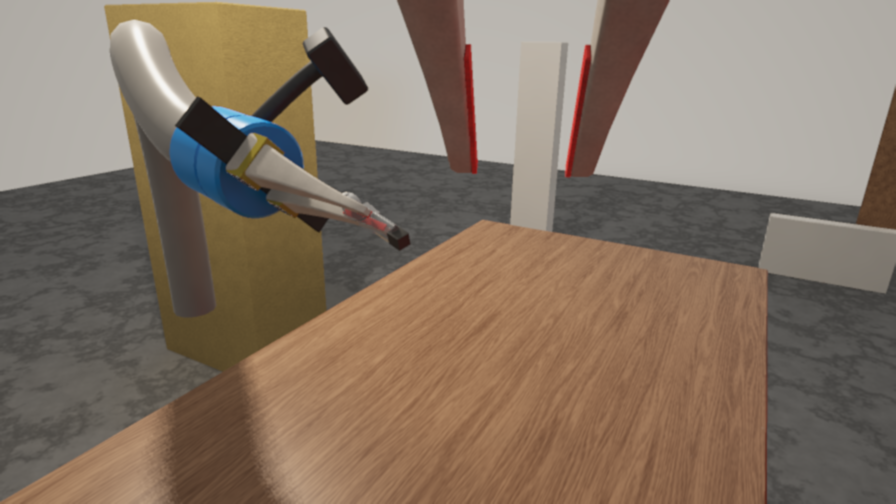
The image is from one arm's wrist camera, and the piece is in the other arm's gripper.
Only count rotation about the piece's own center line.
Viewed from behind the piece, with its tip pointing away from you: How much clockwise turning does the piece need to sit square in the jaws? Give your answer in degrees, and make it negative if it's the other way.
29

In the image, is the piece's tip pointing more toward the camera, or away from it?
toward

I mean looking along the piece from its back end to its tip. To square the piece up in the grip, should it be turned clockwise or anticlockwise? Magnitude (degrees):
clockwise, 29°

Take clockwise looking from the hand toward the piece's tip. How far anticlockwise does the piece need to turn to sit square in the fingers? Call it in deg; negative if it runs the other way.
-29
